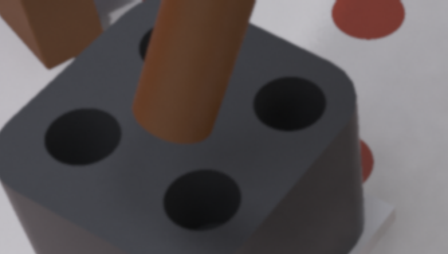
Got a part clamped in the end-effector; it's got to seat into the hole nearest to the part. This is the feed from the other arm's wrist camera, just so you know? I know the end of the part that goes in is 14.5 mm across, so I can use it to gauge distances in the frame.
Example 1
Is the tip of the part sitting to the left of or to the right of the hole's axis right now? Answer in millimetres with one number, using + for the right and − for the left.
-1.2

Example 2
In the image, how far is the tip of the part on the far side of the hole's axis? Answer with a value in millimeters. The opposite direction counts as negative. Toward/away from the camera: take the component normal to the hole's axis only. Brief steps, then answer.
Lower end at [173, 116], hole at [202, 199]
Gap along the axis ≈ 17.4 mm
Pushed straight in, it lands at [189, 176]
Its miss has a component of 25.8 px further from the camera
Scale that way ≈ 4.11 px/mm
Offset = 25.8 / 4.11 = 6.3 mm
=> +6.3

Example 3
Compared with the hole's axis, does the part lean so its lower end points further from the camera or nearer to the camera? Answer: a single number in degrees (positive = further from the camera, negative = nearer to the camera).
-5

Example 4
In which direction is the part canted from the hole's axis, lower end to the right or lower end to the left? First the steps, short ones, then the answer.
Lower end at [173, 116]
20 mm back along its center line: [200, 27]
If it were straight, that would be at [151, 36]
The difference has a component of 50.0 px to the right
At about 6.08 px/mm, that's 50.0 / 6.08 = 8.2 mm
Its back end leans asin(8.2 / 20) = 24° that way, so its lower end points to the left
=> left
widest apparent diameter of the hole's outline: 79 px
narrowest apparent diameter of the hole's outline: 61 px
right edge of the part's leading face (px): [212, 120]
